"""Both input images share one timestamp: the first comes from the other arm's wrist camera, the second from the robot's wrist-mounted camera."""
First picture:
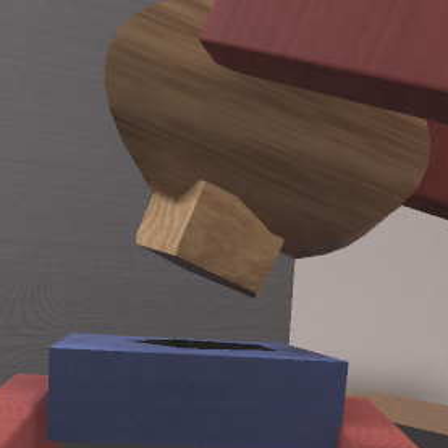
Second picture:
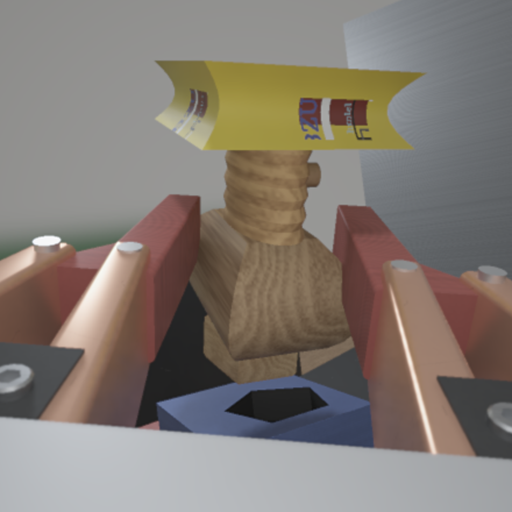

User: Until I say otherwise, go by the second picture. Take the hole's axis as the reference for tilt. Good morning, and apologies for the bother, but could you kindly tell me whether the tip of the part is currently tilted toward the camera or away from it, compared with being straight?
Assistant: Away

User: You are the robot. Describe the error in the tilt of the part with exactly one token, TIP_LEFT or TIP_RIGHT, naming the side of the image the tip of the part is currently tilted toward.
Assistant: TIP_LEFT

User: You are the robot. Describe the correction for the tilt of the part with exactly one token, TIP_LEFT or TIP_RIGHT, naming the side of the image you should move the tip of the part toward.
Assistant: TIP_RIGHT

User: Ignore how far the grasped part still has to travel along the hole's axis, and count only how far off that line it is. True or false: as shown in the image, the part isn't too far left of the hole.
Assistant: False

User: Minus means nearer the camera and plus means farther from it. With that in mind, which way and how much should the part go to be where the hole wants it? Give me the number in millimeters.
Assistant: +0.8 mm

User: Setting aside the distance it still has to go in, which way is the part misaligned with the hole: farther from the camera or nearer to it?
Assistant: Nearer

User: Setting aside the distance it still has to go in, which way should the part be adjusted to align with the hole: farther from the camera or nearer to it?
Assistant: Farther

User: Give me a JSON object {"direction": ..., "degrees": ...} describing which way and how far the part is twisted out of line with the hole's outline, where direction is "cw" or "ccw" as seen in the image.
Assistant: {"direction": "cw", "degrees": 10}

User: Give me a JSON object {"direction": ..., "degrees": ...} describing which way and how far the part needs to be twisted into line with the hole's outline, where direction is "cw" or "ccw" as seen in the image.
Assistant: {"direction": "ccw", "degrees": 10}
